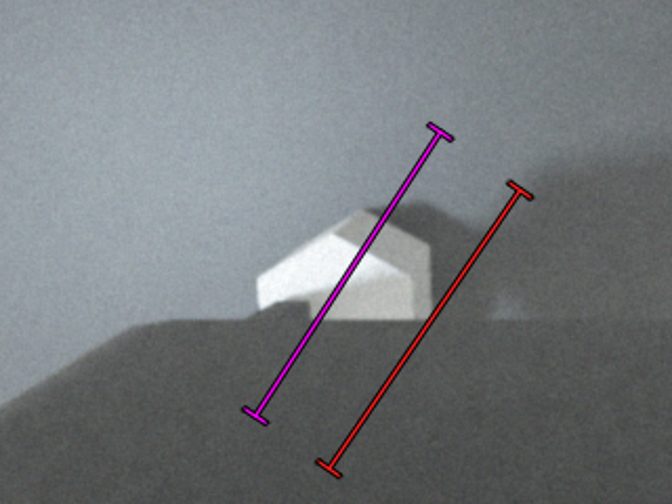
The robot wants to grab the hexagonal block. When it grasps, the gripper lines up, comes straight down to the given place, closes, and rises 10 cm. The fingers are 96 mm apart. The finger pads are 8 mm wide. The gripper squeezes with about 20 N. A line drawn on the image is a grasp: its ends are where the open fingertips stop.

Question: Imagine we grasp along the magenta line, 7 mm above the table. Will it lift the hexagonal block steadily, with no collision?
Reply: Yes.
